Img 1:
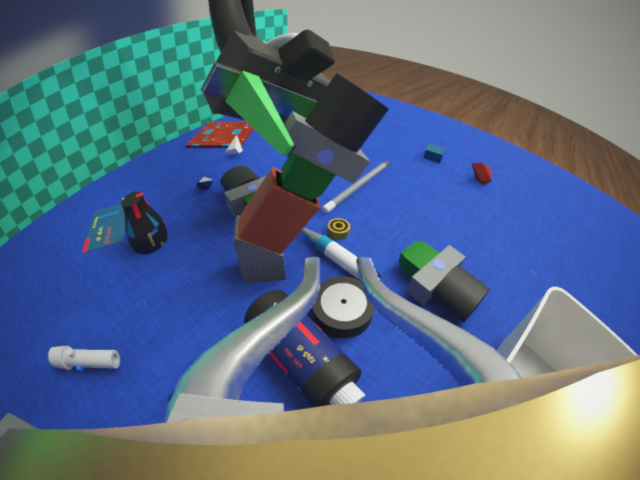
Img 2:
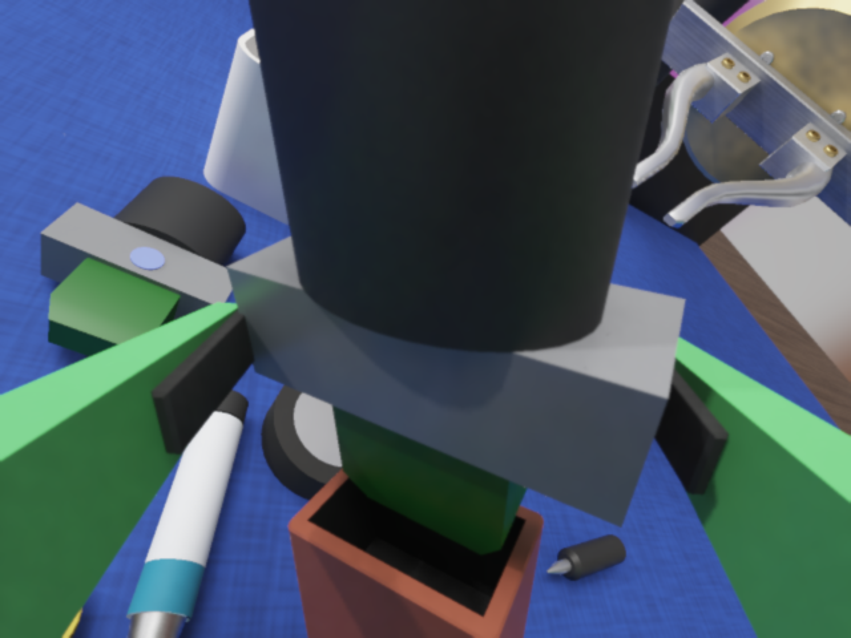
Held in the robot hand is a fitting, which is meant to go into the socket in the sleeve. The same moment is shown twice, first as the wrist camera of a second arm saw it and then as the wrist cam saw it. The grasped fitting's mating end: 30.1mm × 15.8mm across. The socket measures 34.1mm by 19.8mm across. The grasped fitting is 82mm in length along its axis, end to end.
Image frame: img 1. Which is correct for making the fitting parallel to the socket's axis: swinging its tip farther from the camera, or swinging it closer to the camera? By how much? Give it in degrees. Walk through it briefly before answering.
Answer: If it were straight, the fitting would be seen about 64° from end-on
It's seen about 69° from end-on
Its tail end leans 69 - 64 = 5° farther from the camera, so its tip points closer to the camera
Final answer: Farther, 5°
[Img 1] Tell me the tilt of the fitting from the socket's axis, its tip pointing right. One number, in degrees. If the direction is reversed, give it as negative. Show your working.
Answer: Tip at (296, 189)
50 mm back along its center line: (335, 130)
If it were straight, that would be at (339, 134)
The difference has a component of 5.5 px left
At about 1.55 px/mm, that's 5.5 / 1.55 = 3.5 mm
Its tail end leans asin(3.5 / 50) = 4° that way, so its tip points right
Final answer: 4
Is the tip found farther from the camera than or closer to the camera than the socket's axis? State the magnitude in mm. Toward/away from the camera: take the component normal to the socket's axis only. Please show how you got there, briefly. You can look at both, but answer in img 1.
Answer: Img 1: tip at (296, 189), socket at (296, 187)
Img 2: tip at (437, 498), socket at (417, 520)
Let g be the gap along the axis, d the offset away from img 1's camera, and s the offset to the right in img 1
s ≈ 1.0 mm
In img 1 it looks -1.3 mm out along the axis: 0.9 g + 0.43 d = -1.3
In img 2 it looks 3.8 mm across the axis (right is positive): -0.82 d - 0.58 s = 3.8
Solving: g = 1.1 mm, d = -5.3 mm
Final answer: Closer, 5.3 mm
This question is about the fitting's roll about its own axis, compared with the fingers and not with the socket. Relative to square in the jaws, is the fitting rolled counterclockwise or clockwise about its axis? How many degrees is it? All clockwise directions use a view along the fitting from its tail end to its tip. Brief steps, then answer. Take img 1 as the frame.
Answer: Across its tip, its midline runs from (282, 183) to (309, 195)
Square in the fingers, that would run from (284, 187) to (307, 191)
So it's rolled about 26° clockwise
Final answer: Clockwise, 26°
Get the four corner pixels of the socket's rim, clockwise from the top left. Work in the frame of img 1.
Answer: (275, 169), (313, 189), (317, 204), (276, 185)
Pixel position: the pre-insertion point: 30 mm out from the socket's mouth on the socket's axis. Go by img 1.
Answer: (320, 155)
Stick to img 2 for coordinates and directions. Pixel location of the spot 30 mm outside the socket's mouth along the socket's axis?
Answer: (417, 380)
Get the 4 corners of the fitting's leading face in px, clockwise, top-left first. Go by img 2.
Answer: (402, 453), (507, 499), (481, 554), (368, 497)
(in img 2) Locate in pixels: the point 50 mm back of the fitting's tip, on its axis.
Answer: (437, 249)
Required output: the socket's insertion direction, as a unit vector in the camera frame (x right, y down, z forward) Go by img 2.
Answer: [-0.01, 0.90, 0.44]
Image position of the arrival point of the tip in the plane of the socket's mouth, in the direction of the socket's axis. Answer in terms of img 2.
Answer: (437, 502)
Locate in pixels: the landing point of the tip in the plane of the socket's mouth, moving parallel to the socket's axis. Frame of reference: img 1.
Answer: (295, 190)
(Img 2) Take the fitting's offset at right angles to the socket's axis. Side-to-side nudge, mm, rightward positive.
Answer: -3.7 mm
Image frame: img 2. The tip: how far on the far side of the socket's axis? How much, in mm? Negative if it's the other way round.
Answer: 4.0
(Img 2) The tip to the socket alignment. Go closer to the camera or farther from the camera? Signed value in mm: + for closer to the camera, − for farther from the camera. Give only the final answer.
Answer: 4.0
